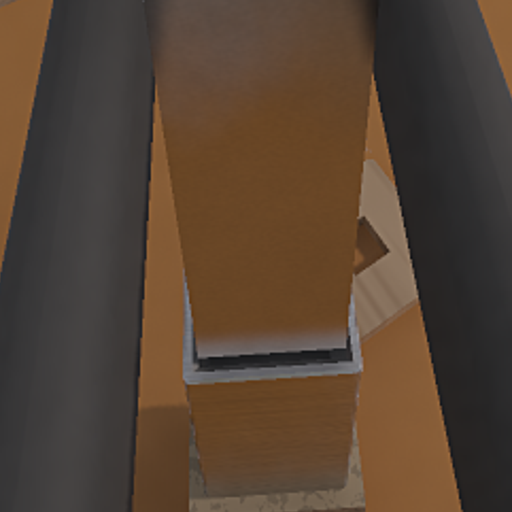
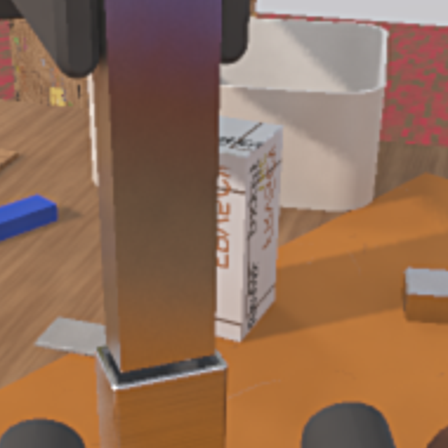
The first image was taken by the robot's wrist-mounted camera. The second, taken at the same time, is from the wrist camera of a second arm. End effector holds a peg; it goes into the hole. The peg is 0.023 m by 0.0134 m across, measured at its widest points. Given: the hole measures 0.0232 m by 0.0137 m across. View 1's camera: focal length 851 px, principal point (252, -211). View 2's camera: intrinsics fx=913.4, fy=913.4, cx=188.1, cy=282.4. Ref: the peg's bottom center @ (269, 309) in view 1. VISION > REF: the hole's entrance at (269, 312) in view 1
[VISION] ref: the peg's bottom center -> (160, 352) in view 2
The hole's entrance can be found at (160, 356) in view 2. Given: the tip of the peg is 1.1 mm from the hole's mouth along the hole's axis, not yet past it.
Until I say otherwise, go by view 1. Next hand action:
It's lined up and straight, so guide it straight in.

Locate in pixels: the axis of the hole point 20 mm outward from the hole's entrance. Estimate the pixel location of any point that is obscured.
(267, 253)

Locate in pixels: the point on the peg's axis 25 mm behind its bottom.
(267, 233)

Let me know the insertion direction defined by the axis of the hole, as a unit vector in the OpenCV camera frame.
[0.03, 0.81, 0.59]

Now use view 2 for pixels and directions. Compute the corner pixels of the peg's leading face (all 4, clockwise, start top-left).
(112, 348), (193, 333), (208, 356), (124, 373)

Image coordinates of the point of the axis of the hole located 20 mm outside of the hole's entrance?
(159, 282)

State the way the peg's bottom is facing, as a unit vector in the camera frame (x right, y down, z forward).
[0.00, 0.88, 0.48]

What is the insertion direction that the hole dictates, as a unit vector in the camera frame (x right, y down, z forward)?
[0.00, 0.88, 0.48]

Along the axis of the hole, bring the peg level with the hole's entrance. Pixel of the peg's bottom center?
(160, 356)

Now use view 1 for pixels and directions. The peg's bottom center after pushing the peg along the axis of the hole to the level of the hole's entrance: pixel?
(269, 312)

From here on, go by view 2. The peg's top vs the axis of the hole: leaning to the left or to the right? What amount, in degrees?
0 degrees

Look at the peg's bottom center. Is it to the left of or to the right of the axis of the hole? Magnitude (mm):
0 mm
